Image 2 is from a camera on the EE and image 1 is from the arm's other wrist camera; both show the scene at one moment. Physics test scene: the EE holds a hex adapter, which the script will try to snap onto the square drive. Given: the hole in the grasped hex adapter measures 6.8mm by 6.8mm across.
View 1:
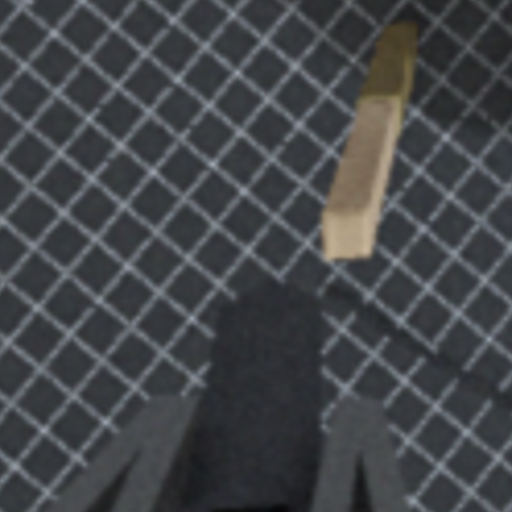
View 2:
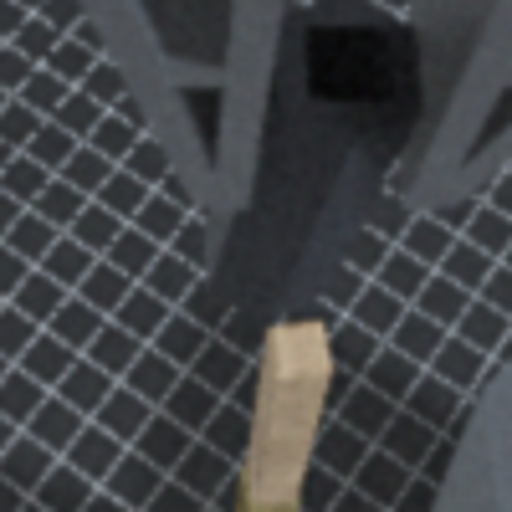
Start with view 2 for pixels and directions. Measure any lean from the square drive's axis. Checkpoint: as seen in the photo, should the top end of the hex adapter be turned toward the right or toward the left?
left
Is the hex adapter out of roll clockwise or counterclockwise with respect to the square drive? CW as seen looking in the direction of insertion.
clockwise
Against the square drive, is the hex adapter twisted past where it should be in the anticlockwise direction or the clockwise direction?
clockwise
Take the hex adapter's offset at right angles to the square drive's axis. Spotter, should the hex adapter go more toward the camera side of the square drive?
No
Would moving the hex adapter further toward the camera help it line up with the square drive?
No
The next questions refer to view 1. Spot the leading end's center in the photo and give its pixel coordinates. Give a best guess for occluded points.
[270, 333]
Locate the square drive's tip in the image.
[345, 236]
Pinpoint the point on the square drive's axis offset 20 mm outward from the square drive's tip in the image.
[328, 296]
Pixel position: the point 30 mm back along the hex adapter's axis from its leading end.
[254, 478]
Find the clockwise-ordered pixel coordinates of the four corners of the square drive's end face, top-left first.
[325, 218], [364, 214], [366, 253], [327, 257]
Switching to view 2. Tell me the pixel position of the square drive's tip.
[299, 348]
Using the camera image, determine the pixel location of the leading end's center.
[263, 262]
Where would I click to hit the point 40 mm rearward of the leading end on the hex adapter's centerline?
[347, 66]
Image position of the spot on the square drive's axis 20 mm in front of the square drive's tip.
[313, 282]
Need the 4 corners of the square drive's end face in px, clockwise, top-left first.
[273, 329], [318, 324], [326, 367], [280, 373]
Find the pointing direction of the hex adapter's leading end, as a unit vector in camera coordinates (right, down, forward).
[-0.10, 0.47, 0.88]
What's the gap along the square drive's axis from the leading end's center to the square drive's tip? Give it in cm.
2.81 cm
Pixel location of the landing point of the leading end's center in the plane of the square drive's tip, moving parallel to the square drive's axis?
[250, 357]
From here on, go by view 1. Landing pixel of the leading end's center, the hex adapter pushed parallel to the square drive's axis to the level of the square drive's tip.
[303, 243]
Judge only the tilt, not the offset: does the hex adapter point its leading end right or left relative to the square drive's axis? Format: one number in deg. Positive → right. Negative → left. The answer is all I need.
-6
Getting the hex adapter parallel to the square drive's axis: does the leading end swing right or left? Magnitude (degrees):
right, 6°
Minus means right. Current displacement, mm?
5.3 mm
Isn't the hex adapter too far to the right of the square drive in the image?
No
